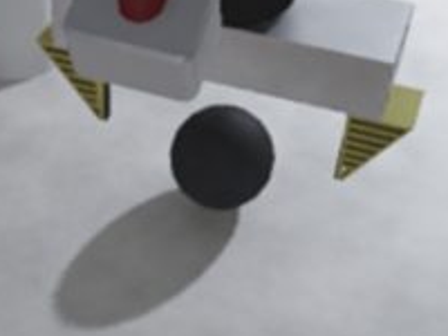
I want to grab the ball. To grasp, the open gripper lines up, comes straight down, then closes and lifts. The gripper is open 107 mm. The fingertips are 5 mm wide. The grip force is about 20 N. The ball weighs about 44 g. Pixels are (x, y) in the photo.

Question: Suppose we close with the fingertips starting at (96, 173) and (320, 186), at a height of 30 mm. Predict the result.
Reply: A finger catches its edge, and pushes it aside.
